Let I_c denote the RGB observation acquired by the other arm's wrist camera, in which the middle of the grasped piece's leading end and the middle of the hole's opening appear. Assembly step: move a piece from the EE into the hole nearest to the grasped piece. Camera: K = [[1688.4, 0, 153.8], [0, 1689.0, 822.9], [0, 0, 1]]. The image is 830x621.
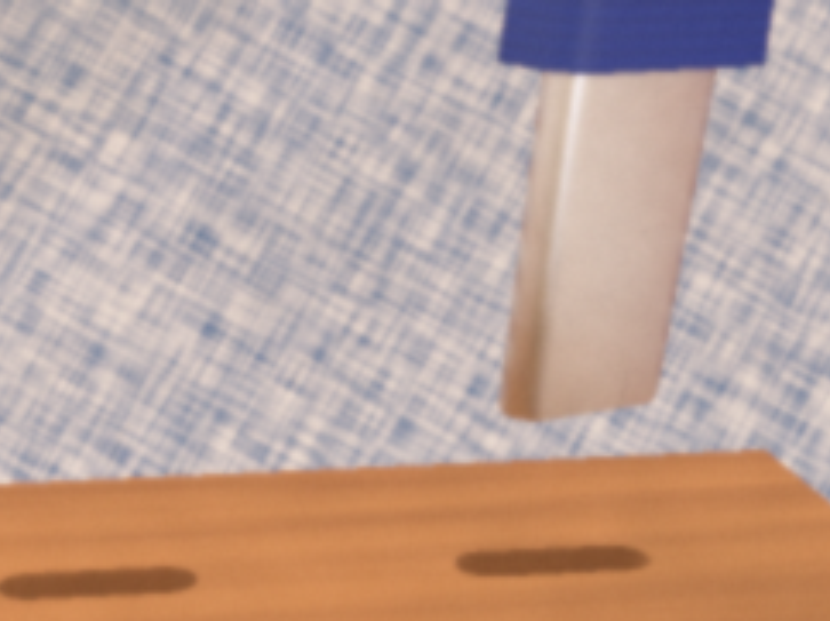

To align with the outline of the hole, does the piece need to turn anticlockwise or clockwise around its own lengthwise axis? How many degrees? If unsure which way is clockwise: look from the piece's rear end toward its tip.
25° clockwise

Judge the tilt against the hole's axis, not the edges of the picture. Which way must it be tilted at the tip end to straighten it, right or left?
right

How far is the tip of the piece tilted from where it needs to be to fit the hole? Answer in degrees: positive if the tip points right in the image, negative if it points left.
-3°
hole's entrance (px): (552, 560)
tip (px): (577, 405)
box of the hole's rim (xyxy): [453, 545, 650, 577]
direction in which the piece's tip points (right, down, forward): [-0.03, 0.86, 0.51]

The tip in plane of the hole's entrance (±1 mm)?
no
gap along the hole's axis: 8.4 mm
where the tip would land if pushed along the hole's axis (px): (560, 556)
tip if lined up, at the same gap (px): (568, 408)
